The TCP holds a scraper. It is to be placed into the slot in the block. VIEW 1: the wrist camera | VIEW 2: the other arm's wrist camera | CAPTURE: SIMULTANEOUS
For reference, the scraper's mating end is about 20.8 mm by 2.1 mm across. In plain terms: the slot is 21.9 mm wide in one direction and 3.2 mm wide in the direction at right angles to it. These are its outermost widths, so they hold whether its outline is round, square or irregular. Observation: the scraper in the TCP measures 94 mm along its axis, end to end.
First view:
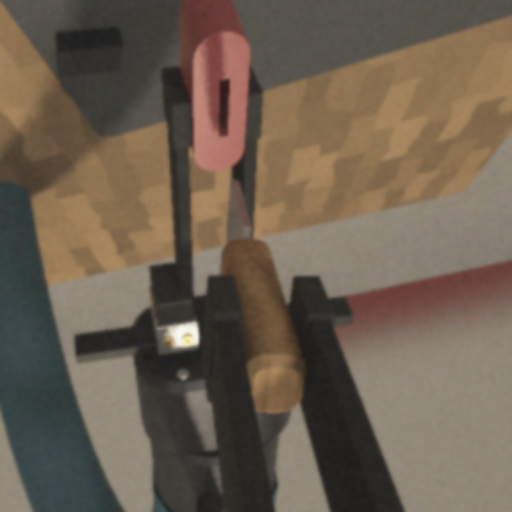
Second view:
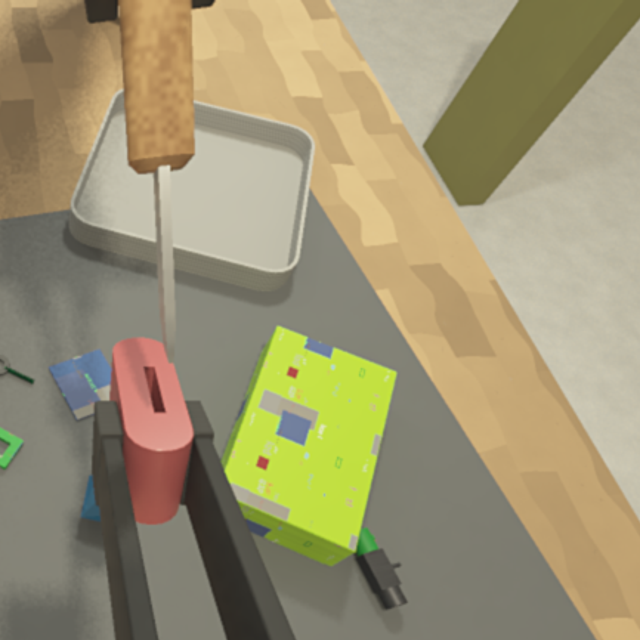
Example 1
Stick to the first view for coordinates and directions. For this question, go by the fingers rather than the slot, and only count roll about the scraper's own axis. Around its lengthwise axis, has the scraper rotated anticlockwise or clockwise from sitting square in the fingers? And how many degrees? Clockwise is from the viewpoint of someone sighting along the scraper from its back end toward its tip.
0°
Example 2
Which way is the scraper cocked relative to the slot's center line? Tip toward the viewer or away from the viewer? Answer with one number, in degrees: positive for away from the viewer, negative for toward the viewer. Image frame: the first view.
+22
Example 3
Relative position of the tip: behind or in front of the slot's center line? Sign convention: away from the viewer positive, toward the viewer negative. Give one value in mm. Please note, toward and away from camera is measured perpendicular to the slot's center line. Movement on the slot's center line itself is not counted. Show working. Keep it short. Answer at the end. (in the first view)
The first view: tip at (230, 203), slot at (224, 109)
The second view: tip at (168, 355), slot at (154, 388)
Let g be the gap along the axis, d the offset away from the first view's camera, and s the offset to the right in the first view
s ≈ -6.4 mm
In the first view it looks 27.7 mm out along the axis: 0.64 g + 0.77 d + 0.02 s = 27.7
In the second view it looks 7.6 mm out along the axis: 0.82 g - 0.51 d + 0.25 s = 7.6
Solving: g = 22.2 mm, d = 17.7 mm
Final answer: +17.7
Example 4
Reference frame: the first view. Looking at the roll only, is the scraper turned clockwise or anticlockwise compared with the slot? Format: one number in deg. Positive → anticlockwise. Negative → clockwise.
-6
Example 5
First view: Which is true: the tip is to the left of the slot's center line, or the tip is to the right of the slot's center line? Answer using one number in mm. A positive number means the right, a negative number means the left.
-6.4
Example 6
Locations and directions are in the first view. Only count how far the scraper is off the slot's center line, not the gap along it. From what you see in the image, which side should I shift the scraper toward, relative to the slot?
The right
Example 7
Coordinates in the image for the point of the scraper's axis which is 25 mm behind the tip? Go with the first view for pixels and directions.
(238, 239)
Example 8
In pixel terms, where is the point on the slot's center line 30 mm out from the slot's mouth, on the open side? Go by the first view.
(244, 174)
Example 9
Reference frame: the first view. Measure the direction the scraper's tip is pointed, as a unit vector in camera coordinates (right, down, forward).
[-0.01, -0.55, 0.84]
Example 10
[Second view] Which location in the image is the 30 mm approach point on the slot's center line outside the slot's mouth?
(168, 285)
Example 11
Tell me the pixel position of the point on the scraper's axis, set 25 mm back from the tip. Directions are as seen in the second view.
(163, 238)
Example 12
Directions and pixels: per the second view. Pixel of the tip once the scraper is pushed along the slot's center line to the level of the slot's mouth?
(157, 432)
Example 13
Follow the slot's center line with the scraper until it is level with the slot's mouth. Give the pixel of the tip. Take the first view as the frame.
(216, 155)
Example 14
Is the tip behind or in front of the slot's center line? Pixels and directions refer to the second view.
In front
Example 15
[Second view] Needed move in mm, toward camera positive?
-18.6 mm
